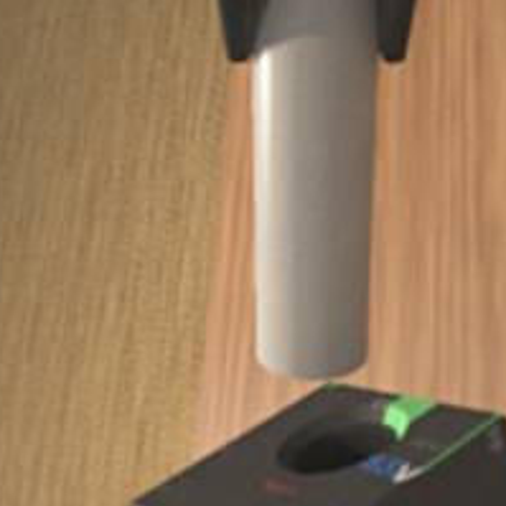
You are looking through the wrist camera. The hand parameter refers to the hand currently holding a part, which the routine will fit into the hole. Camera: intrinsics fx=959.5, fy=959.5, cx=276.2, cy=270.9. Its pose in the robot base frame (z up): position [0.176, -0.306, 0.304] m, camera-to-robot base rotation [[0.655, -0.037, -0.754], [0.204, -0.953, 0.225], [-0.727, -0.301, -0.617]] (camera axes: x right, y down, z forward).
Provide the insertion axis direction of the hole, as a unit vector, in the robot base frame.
[0.00, -0.76, -0.65]

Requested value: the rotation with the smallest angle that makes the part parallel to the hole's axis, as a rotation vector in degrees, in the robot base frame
[7, -13, 15]

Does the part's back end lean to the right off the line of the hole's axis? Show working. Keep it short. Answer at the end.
Tip at (312, 353)
30 mm back along its center line: (314, 134)
If it were straight, that would be at (238, 139)
The difference has a component of 72.4 px to the right
At about 8.08 px/mm, that's 72.4 / 8.08 = 9.0 mm
Its back end leans asin(9.0 / 30) = 17° that way, so its tip points to the left
Final answer: Yes

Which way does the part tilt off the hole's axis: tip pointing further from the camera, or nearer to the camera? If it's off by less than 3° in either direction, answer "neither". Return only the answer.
Further

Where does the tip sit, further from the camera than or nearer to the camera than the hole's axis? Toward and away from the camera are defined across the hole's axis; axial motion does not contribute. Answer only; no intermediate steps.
Further
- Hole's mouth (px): (340, 438)
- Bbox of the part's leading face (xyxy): [257, 328, 367, 381]
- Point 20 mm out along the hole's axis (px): (293, 302)
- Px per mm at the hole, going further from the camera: 3.1
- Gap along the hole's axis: 11.8 mm
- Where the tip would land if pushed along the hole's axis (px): (339, 431)
